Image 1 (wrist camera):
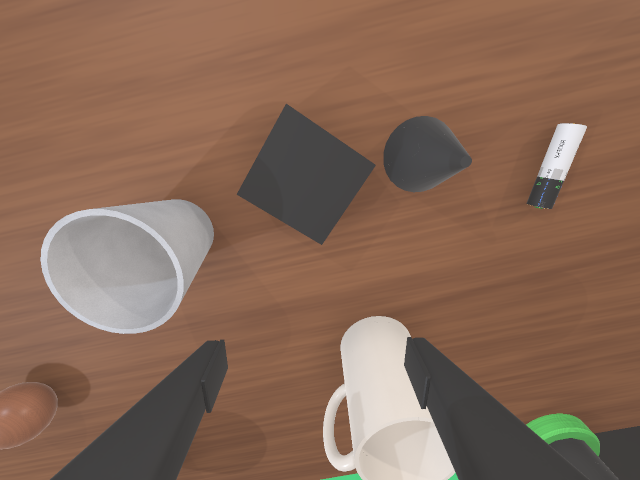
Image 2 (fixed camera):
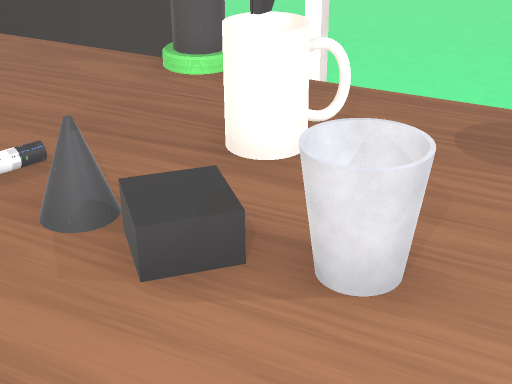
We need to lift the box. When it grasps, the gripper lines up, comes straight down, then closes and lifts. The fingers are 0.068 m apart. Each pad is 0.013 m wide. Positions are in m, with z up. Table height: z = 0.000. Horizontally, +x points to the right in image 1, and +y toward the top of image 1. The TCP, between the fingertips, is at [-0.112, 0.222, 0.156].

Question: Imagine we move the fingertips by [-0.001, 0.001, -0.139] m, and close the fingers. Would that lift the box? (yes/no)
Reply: no
